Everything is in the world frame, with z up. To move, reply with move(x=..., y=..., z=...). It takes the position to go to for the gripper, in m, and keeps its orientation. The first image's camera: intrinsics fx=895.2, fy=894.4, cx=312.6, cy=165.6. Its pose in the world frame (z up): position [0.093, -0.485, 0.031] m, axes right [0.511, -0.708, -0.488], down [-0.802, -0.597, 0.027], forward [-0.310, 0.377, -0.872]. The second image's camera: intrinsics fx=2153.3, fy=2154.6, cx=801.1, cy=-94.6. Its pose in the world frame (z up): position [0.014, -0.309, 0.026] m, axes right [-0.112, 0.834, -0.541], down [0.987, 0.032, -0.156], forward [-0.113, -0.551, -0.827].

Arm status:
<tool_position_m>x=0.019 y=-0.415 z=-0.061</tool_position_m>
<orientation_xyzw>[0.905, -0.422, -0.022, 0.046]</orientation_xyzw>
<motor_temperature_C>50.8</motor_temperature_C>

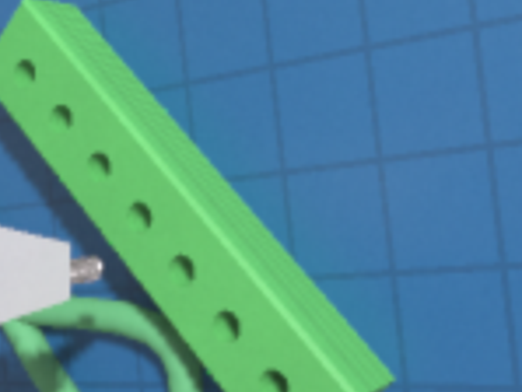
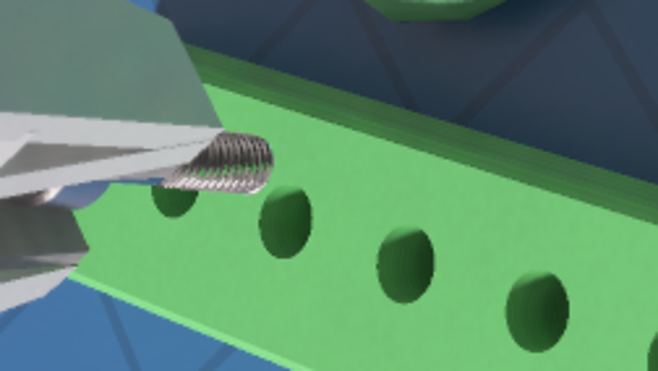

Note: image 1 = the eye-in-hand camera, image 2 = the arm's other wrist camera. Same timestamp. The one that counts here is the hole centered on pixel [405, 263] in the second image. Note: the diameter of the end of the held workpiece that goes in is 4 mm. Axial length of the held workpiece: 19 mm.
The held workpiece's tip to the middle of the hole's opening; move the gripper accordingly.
move(x=0.025, y=-0.411, z=-0.072)

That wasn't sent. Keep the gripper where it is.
move(x=0.019, y=-0.415, z=-0.061)
